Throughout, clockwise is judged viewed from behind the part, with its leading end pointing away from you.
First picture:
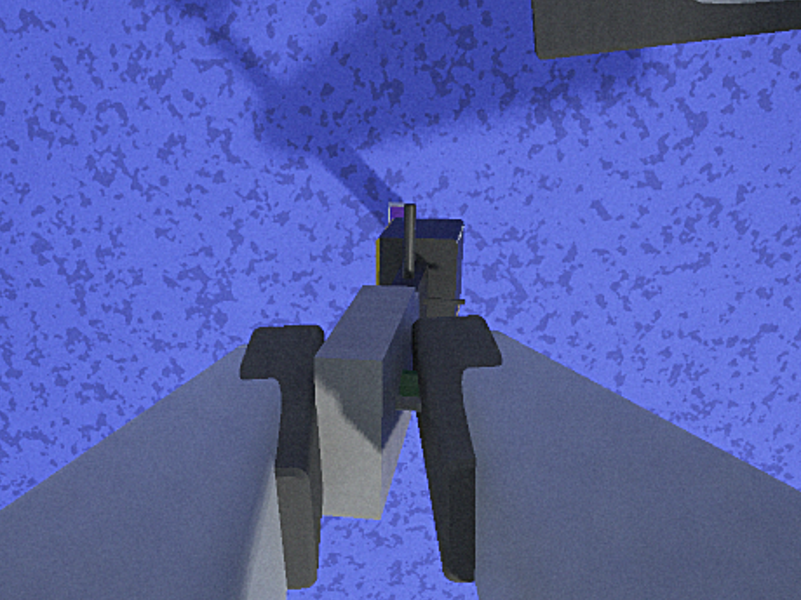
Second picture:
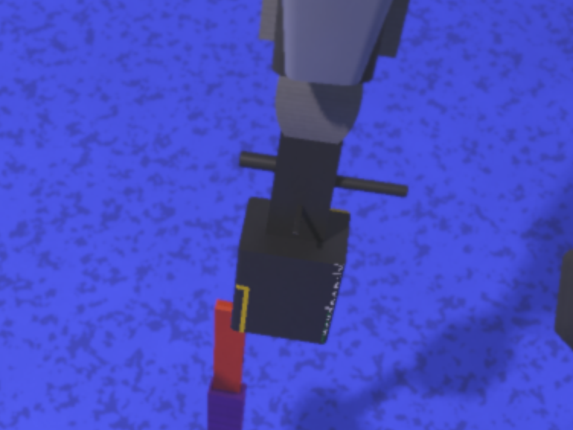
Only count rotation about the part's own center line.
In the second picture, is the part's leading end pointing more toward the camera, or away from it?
Away
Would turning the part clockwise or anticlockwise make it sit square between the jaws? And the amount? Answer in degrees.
Anticlockwise, 3 degrees
